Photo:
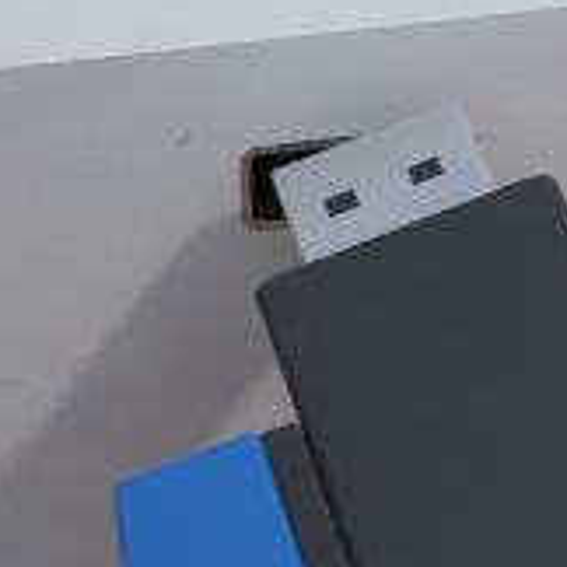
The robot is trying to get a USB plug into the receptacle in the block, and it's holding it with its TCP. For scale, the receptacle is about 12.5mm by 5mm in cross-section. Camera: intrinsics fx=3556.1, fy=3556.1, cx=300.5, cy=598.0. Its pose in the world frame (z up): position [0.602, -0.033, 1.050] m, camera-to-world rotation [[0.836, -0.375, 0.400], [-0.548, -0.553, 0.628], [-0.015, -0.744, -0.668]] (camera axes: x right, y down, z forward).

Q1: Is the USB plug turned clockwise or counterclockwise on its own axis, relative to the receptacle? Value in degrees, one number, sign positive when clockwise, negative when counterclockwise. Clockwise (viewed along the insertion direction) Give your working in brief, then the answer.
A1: Across its tip, its midline runs from (279, 197) to (464, 125)
Matched to the receptacle, that would run from (275, 175) to (467, 148)
So it's rolled about 16° counterclockwise
Final answer: -16

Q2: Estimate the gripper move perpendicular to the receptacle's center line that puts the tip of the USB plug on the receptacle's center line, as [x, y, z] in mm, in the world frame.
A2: [-0.8, 0.3, -2.8]

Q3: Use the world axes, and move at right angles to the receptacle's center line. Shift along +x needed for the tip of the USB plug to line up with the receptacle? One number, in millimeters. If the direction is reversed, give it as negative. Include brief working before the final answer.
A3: Move right ≈ -1.5 mm, along [0.89, -0.38, 0.25]
Move farther from the camera ≈ 2.5 mm, along [0.23, -0.10, -0.97]
x: -1.5 × 0.89 + 2.5 × 0.23 = -0.8 mm
Final answer: -0.8

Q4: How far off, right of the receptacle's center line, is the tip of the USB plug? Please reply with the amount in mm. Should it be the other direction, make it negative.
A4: +1.5

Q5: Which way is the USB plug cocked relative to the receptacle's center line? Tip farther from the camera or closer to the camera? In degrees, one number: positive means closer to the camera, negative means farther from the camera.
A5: +1

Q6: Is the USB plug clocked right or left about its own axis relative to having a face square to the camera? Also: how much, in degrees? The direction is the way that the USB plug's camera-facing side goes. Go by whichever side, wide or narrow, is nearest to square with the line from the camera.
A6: Right, 2°

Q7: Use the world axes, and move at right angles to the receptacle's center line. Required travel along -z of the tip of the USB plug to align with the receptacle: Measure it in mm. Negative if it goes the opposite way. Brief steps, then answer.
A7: Move right ≈ -1.5 mm, along [0.89, -0.38, 0.25]
Move farther from the camera ≈ 2.5 mm, along [0.23, -0.10, -0.97]
z: -1.5 × 0.25 + 2.5 × -0.97 = -2.8 mm
Final answer: +2.8

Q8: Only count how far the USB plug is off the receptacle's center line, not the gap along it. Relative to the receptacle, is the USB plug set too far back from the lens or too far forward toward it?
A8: Too far forward toward the lens, 2.5 mm.

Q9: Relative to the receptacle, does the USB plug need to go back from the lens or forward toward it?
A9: Back from the lens, 2.5 mm.

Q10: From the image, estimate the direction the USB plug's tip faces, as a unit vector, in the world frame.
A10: [0.36, 0.93, 0.00]

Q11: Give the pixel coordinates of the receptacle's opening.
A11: (351, 178)

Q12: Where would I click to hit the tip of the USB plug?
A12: (371, 161)

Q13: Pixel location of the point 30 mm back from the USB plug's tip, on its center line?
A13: (498, 471)

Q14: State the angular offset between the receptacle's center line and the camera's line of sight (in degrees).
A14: 36°

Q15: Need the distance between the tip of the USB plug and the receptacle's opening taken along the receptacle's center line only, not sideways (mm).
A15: 2.5 mm

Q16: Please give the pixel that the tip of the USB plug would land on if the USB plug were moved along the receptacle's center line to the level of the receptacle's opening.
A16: (364, 138)
